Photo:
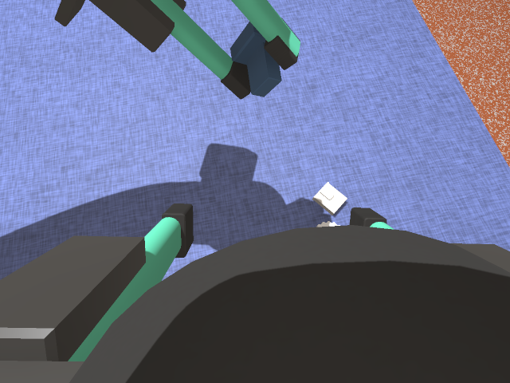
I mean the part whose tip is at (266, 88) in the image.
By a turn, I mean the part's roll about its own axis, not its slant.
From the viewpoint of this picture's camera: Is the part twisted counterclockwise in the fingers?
yes
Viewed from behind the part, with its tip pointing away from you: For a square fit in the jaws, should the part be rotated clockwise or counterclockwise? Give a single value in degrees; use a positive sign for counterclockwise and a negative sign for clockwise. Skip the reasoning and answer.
13
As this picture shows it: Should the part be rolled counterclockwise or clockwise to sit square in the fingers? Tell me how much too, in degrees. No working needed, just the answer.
clockwise, 13 degrees
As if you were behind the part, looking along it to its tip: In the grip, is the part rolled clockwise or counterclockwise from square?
clockwise
